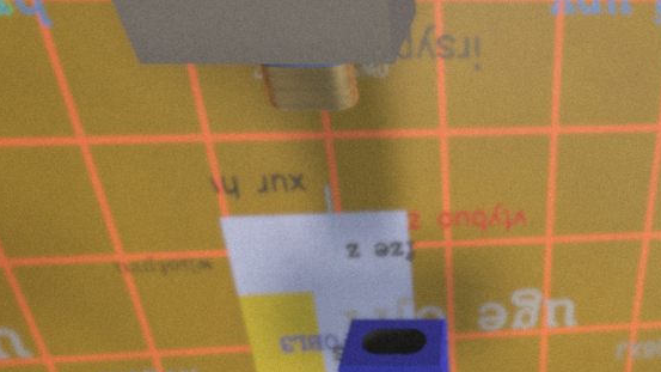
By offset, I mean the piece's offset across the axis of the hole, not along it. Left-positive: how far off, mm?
3.5 mm

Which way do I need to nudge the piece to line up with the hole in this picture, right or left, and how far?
Right, 3.5 mm

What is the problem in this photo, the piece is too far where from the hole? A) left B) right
A

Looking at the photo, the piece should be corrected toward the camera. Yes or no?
Yes

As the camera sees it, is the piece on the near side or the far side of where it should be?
the far side

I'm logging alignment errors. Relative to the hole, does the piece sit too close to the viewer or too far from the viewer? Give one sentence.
It sits too far from the viewer.
